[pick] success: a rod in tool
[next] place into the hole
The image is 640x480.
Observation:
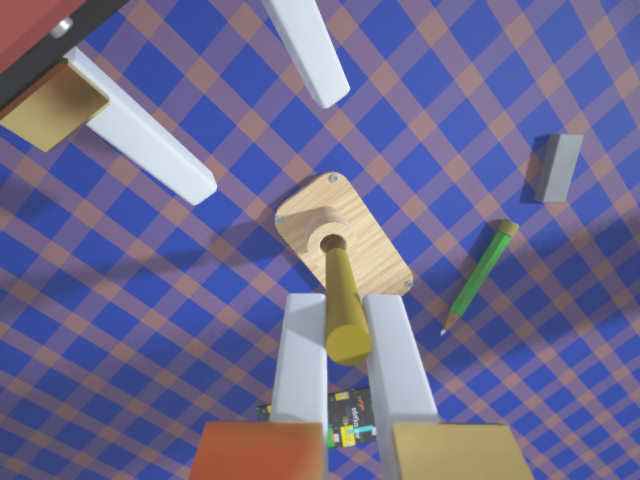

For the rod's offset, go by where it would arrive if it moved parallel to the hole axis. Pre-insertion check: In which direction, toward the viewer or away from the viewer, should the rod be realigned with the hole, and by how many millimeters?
Toward the viewer, 1.5 mm

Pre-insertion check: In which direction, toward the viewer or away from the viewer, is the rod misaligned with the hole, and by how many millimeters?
Away from the viewer, 1.5 mm

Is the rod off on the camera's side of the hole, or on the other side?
the other side

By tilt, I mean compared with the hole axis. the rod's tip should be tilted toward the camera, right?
yes

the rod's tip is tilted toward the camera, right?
no

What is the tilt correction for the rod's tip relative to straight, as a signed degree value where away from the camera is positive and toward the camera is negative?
-8°

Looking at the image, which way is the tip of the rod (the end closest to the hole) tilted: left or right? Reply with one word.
right

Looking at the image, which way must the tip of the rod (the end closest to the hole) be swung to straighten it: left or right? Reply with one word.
left

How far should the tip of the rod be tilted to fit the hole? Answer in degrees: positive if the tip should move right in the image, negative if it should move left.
-3°
